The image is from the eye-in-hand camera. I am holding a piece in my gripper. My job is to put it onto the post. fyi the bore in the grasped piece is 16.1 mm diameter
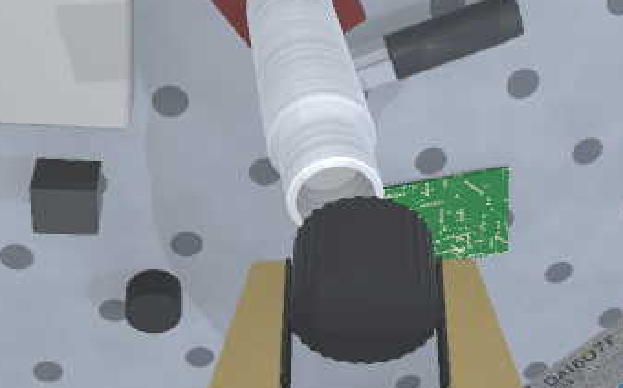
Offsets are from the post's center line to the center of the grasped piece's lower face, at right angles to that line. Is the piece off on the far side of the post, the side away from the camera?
Yes

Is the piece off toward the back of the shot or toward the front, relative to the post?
Toward the back

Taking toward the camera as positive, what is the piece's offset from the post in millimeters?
-3.2 mm

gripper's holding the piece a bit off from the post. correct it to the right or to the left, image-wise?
to the left

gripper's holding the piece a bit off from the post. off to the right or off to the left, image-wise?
to the right

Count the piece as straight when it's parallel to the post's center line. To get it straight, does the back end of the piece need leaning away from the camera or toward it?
Toward the camera

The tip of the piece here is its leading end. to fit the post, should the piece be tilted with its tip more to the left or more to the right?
left

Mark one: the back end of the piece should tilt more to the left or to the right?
right
